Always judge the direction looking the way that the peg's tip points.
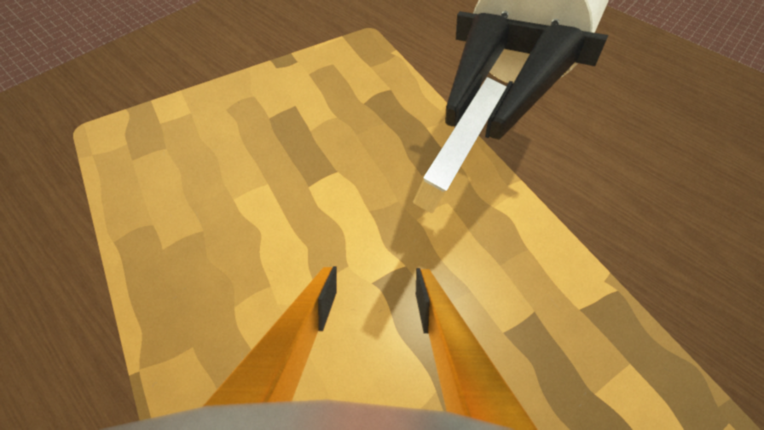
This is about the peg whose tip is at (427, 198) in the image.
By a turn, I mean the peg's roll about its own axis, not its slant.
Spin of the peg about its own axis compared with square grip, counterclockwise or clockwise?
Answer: counterclockwise
